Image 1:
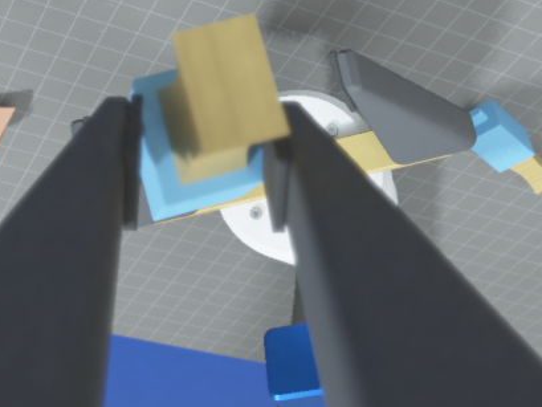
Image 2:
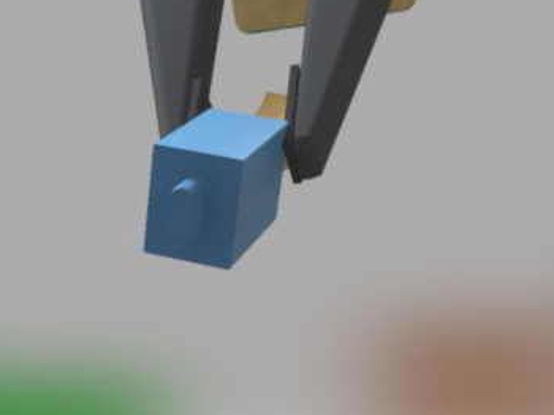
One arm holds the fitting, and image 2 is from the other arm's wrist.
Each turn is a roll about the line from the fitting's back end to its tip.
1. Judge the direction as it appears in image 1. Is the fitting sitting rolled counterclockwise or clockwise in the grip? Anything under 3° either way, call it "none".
counterclockwise
